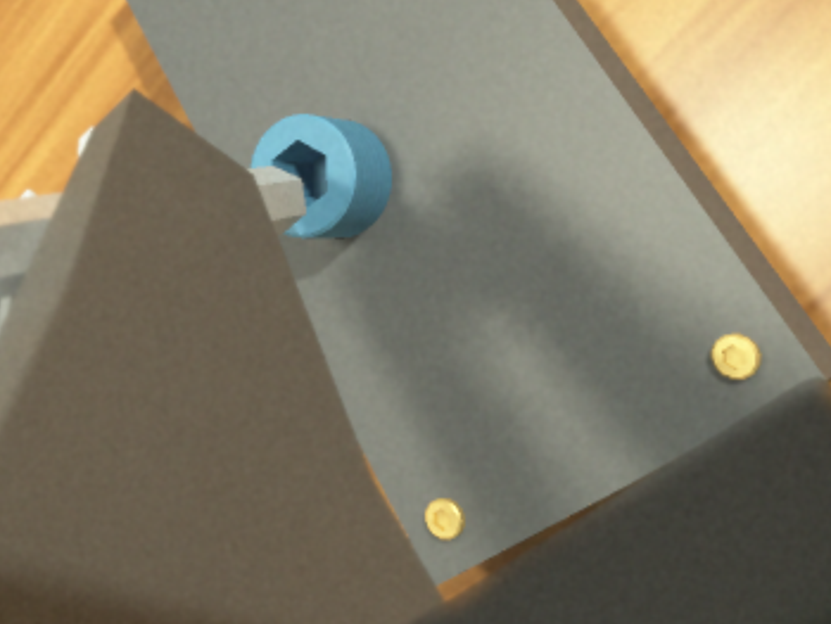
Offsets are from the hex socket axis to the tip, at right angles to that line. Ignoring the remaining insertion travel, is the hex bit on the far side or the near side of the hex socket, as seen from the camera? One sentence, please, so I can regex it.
It is on the near side.
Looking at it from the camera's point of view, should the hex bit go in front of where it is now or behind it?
behind
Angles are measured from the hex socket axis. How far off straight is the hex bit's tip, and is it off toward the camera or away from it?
5°, away from the camera
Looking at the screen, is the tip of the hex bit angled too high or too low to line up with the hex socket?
Too high
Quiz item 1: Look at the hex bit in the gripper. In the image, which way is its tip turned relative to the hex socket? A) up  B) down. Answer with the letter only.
A
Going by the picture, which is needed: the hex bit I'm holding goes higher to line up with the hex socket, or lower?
higher
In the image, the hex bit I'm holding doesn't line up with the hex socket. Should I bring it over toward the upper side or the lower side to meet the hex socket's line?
upper
